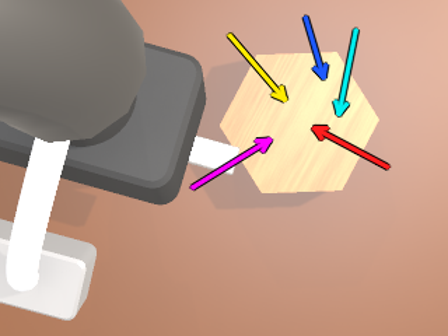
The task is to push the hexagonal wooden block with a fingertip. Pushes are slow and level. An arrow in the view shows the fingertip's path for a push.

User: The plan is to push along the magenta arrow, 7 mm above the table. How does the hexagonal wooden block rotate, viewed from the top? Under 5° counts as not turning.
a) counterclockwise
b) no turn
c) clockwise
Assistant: b

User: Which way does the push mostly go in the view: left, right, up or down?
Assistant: right

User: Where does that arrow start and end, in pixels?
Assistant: From [192, 187] to [269, 140]
